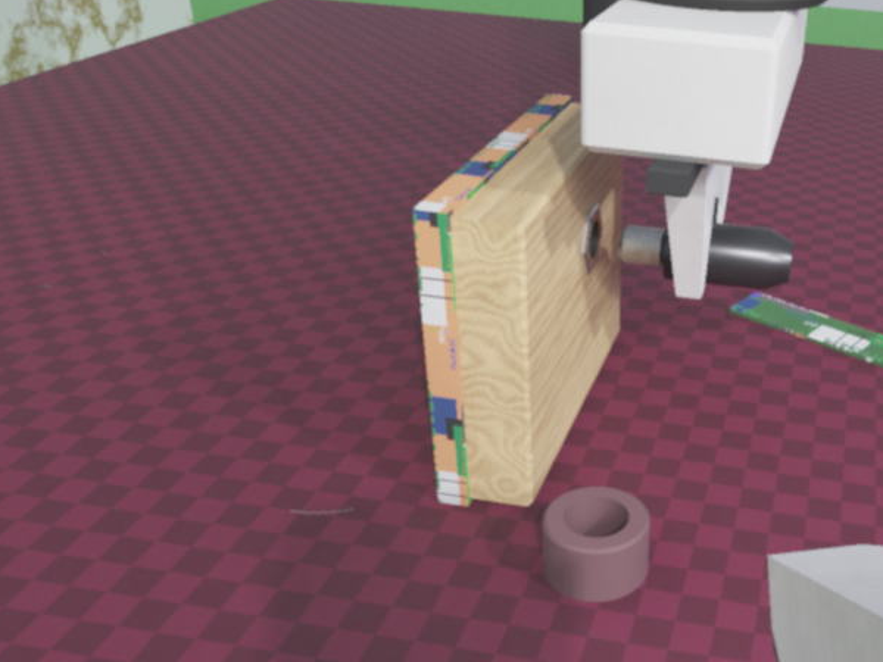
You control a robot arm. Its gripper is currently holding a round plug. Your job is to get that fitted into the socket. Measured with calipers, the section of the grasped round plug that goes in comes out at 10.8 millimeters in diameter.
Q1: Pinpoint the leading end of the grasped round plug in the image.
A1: [621, 242]
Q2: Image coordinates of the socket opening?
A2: [594, 239]
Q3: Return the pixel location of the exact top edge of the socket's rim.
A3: [596, 219]
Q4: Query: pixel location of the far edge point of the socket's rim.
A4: [598, 240]
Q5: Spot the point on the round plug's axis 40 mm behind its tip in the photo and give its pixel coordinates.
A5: [757, 258]
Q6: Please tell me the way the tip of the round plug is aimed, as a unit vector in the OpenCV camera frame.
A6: [-0.99, -0.13, 0.11]
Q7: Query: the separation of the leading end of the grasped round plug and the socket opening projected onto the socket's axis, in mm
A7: 7.9 mm
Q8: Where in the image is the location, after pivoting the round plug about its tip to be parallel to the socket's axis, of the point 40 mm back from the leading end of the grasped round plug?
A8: [757, 258]
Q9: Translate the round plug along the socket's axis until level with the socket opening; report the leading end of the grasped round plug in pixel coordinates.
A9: [594, 239]
